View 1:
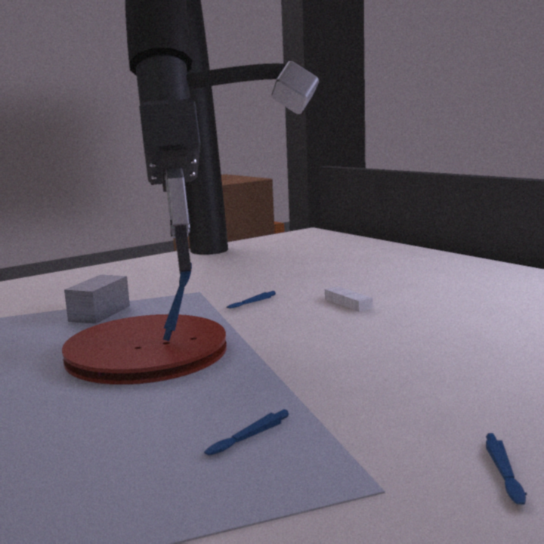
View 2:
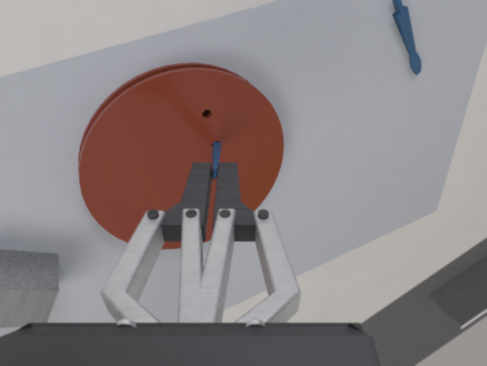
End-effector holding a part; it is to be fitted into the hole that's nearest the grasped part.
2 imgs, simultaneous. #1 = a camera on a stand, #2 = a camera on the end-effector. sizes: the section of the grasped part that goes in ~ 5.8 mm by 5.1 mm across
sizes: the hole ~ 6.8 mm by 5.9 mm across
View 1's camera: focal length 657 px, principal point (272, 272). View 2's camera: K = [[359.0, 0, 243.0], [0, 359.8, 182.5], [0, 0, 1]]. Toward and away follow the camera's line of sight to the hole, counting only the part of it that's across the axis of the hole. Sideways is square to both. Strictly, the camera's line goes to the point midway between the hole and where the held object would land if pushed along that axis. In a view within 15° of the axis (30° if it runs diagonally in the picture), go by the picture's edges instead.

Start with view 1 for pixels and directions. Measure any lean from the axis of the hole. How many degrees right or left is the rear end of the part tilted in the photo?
21.3° right.
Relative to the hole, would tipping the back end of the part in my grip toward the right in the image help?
No
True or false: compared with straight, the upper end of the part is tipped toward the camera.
False
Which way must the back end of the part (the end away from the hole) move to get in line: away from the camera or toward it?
Toward it
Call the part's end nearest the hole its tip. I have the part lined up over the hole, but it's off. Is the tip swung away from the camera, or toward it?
Toward the camera.
